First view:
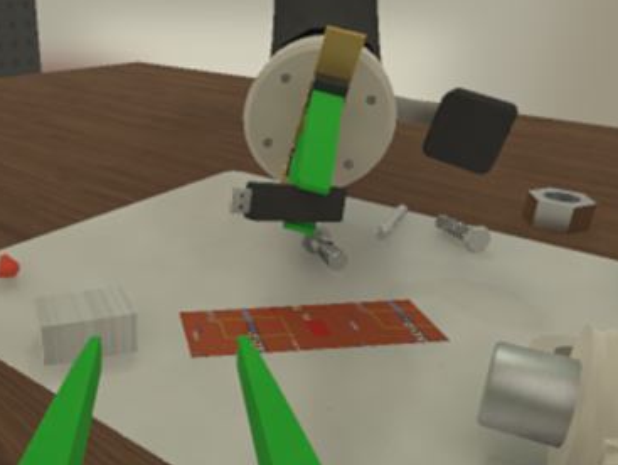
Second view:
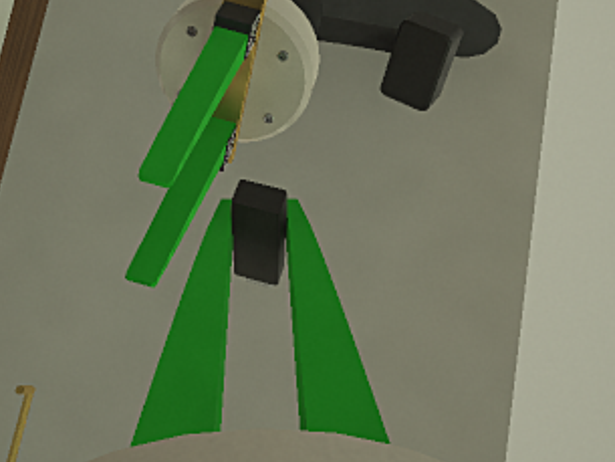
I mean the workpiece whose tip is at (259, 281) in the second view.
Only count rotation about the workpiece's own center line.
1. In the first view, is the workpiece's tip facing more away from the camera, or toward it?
toward
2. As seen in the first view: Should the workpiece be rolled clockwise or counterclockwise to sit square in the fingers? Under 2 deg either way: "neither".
clockwise
